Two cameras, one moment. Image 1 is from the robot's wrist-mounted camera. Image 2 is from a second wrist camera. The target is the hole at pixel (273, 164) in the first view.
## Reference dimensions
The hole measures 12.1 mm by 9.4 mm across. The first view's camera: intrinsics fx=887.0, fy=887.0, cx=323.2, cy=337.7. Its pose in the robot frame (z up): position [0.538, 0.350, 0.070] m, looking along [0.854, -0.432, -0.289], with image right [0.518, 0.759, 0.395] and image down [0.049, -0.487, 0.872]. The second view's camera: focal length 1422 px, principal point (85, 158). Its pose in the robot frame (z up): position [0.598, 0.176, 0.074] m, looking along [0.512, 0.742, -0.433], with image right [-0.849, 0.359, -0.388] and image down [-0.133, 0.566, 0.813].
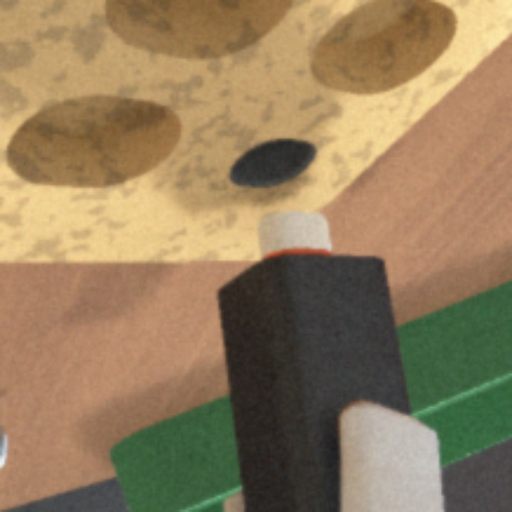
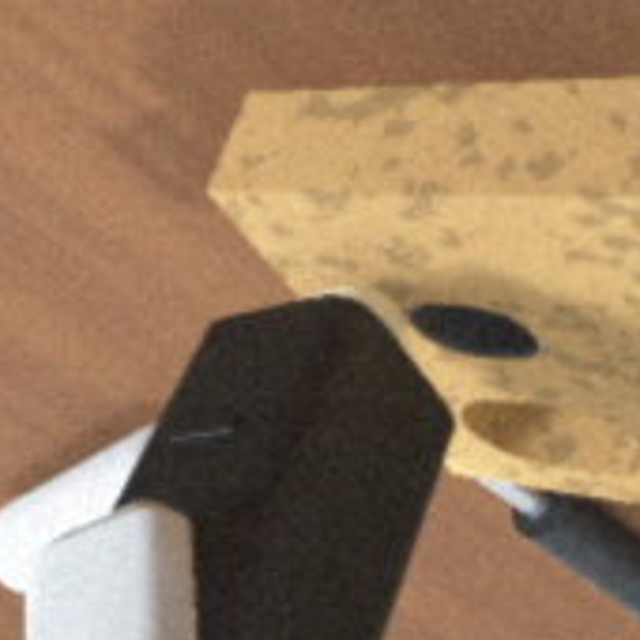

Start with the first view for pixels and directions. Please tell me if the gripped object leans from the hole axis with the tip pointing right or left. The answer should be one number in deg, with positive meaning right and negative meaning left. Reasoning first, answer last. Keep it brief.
Tip at (291, 221)
30 mm back along its center line: (321, 424)
If it were straight, that would be at (376, 405)
The difference has a component of 57.9 px left
At about 7.25 px/mm, that's 57.9 / 7.25 = 8.0 mm
Its tail end leans asin(8.0 / 30) = 15° that way, so its tip points right
Answer: +15

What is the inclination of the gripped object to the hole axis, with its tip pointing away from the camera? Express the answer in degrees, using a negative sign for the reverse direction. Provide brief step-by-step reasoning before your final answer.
If it were straight, the gripped object would be seen about 66° from end-on
It's seen about 71° from end-on
Its tail end leans 71 - 66 = 5° away from the camera, so its tip points toward the camera
Answer: -5

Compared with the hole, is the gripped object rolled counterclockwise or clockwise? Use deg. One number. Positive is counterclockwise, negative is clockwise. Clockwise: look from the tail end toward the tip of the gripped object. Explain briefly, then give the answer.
Across its tip, its midline runs from (261, 219) to (320, 223)
Matched to the hole, that would run from (265, 217) to (316, 226)
So it's rolled about 12° counterclockwise
Answer: +12

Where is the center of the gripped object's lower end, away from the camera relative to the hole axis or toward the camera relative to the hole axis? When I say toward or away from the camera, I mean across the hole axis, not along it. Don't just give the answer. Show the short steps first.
The first view: tip at (291, 221), hole at (273, 164)
The second view: tip at (355, 316), hole at (472, 332)
Let g be the gap along the axis, d the offset away from the first view's camera, and s the offset to the right in the first view
s ≈ -1.1 mm
In the first view it looks 8.6 mm out along the axis: 0.88 g + 0.47 d = 8.6
In the second view it looks -11.1 mm across the axis (right is positive): -0.99 d - 0.16 s = -11.1
Solving: g = 3.7 mm, d = 11.4 mm
Answer: Away

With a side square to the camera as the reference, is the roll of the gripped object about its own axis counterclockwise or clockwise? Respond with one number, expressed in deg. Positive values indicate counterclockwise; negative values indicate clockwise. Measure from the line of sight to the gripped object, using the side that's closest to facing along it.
-32
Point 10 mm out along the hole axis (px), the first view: (302, 225)
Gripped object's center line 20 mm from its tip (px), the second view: (286, 473)
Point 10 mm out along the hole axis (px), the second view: (444, 421)
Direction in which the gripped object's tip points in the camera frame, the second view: [0.43, -0.63, 0.64]
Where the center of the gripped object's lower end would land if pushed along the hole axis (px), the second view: (366, 285)
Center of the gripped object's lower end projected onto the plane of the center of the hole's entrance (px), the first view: (281, 201)

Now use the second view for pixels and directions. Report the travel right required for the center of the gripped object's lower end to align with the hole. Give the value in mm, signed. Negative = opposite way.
+11.2

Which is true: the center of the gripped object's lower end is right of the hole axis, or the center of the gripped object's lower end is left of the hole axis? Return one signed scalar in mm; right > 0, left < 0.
-11.2

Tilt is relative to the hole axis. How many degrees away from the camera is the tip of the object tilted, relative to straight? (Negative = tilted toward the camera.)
16°

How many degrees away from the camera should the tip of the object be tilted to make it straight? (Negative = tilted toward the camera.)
-16°
